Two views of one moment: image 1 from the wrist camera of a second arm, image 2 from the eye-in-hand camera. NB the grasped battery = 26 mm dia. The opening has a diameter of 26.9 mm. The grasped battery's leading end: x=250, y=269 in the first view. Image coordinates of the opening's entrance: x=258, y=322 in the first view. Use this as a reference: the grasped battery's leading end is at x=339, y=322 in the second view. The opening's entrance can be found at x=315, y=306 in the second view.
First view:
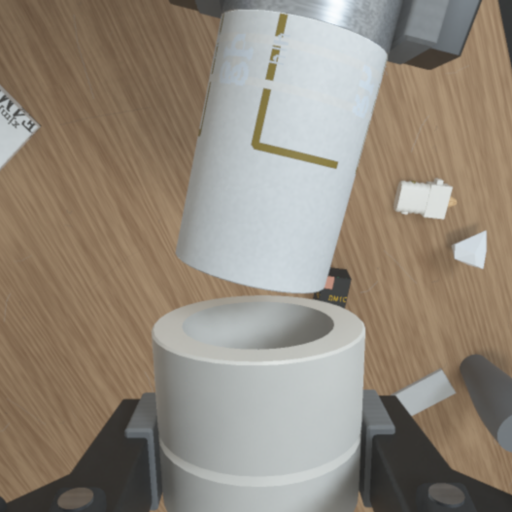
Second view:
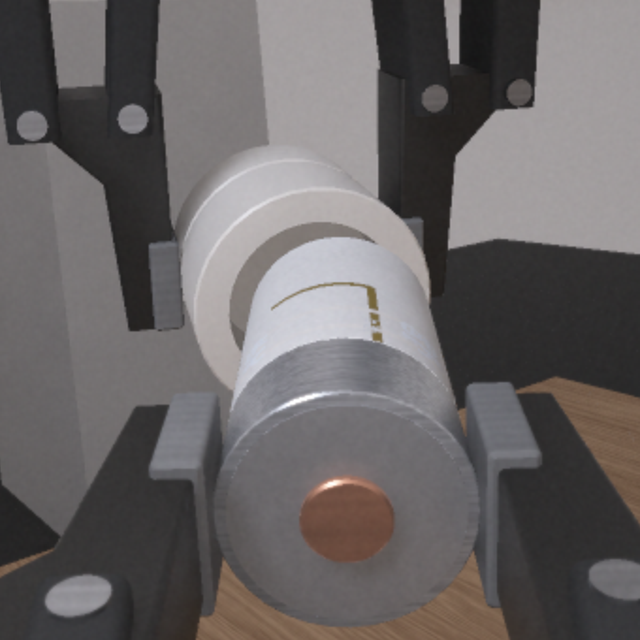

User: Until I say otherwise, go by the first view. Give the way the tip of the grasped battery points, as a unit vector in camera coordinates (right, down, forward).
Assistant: [-0.23, 0.94, 0.25]

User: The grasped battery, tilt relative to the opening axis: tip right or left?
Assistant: Left

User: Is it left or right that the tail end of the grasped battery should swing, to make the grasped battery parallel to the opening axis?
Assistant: Left

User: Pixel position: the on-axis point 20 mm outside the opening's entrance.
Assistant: x=256, y=209

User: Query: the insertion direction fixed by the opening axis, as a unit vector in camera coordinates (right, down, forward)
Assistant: [0.02, 0.97, 0.25]

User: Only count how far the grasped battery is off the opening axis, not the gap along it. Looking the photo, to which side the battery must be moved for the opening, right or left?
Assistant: Right

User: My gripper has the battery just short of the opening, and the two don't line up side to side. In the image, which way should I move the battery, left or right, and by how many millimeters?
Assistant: Right, 1 mm

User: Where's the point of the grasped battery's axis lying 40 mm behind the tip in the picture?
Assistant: x=309, y=18

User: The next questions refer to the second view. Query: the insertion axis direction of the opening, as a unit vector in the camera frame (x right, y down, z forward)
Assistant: [-0.24, -0.27, 0.93]

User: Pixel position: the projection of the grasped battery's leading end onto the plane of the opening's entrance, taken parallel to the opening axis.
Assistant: x=323, y=299

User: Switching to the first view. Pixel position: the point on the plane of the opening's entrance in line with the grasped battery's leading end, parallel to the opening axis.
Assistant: x=251, y=324

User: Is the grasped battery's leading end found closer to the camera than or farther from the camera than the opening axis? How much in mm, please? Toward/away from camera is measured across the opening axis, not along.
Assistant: Closer, 1 mm

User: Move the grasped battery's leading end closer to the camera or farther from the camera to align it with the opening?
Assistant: Farther
